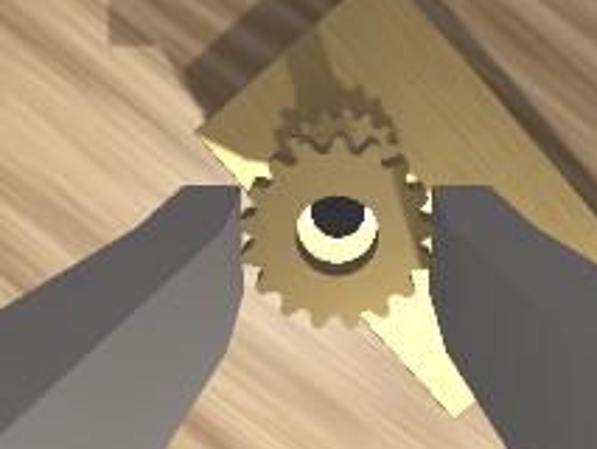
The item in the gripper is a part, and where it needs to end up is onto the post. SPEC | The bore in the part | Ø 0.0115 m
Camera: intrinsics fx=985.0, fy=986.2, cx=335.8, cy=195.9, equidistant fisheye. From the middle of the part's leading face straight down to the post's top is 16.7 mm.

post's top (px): (337,210)
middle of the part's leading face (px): (337,224)
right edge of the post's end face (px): (365,211)
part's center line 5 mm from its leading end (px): (337,232)
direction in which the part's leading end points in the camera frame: [0.00, -0.21, 0.98]
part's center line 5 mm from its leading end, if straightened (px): (336,230)
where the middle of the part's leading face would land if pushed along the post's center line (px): (339,206)

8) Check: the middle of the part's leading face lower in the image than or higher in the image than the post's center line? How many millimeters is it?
higher, 0.7 mm
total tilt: 4°
